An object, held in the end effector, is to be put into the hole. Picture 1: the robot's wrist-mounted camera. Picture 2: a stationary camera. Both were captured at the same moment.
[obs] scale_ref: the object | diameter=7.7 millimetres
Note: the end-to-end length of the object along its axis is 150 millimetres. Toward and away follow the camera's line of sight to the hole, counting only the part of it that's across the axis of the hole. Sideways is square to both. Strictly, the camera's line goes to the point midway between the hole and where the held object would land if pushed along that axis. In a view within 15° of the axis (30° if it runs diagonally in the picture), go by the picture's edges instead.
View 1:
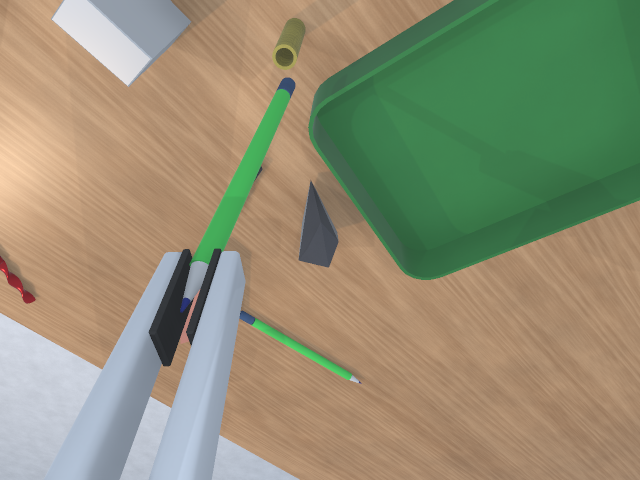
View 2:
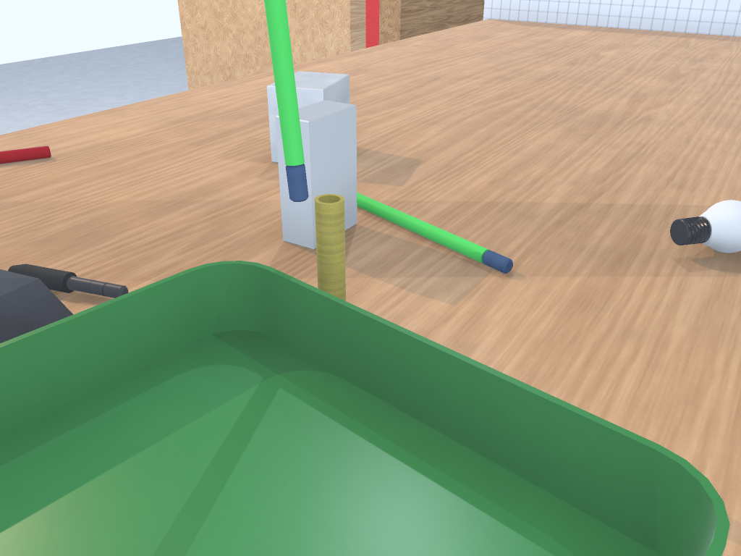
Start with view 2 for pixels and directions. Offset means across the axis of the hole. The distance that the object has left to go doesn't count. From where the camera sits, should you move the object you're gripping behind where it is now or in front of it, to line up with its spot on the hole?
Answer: Behind
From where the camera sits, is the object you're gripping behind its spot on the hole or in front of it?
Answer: In front
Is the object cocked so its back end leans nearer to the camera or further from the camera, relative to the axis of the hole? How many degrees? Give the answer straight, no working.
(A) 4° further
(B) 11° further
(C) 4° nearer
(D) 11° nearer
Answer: A
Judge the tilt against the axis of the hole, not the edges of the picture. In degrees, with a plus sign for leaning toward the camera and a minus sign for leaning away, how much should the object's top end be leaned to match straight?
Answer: +4°
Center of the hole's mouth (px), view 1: (284, 57)
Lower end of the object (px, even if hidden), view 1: (288, 83)
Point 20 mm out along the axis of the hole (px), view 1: (279, 71)
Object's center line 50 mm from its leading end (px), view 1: (265, 132)
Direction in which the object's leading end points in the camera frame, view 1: [0.15, -0.66, 0.73]
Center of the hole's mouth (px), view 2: (329, 199)
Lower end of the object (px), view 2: (299, 199)
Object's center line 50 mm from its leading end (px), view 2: (283, 70)
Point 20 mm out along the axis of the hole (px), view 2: (328, 151)
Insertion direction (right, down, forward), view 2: [0.00, 0.88, 0.47]
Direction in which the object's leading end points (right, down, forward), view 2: [0.08, 0.91, 0.40]
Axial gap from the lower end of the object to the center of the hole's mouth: 1 mm
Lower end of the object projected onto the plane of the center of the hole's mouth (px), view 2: (299, 203)
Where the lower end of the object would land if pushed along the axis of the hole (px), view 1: (288, 82)
